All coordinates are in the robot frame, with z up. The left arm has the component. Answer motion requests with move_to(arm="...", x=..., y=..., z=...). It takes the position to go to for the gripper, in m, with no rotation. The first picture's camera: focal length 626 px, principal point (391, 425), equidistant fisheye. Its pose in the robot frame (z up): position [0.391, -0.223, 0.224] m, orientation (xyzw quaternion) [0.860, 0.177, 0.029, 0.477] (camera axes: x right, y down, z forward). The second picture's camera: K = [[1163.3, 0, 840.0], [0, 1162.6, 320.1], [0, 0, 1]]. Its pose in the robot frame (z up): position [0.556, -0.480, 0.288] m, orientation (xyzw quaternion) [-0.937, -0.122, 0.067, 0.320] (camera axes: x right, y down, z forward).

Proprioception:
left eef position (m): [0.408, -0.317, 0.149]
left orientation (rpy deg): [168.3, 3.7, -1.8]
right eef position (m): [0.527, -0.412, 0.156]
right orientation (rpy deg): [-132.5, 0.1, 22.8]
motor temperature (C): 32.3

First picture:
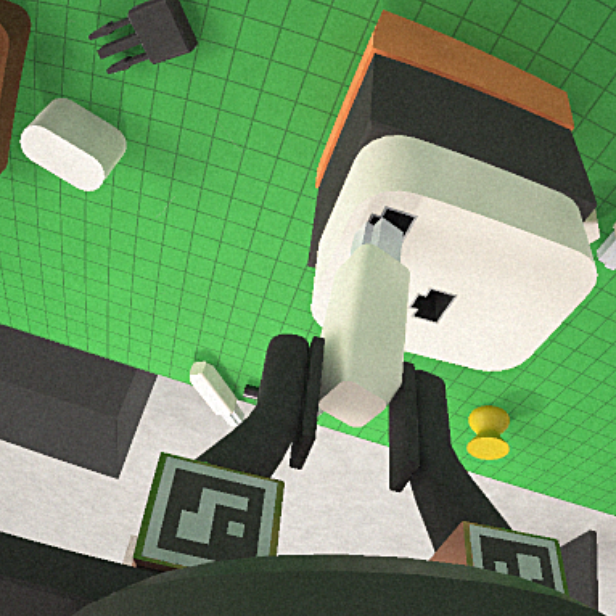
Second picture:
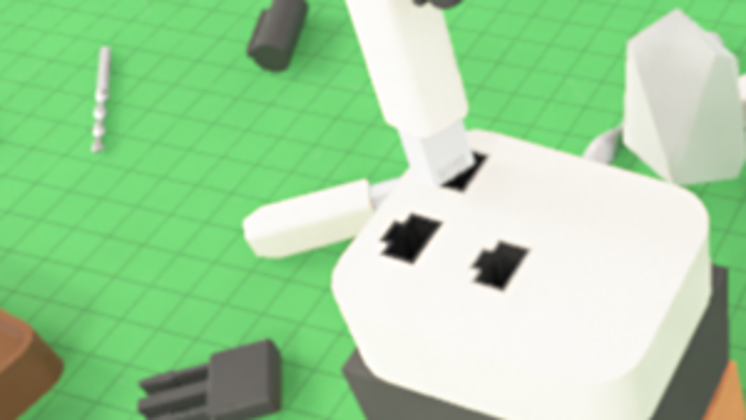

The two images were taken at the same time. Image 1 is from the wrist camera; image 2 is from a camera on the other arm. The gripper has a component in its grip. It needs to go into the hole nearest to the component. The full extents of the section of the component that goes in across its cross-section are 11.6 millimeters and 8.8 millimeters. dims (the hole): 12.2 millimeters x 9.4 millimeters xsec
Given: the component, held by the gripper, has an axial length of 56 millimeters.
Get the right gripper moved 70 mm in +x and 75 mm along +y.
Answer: move_to(arm="right", x=0.597, y=-0.337, z=0.156)
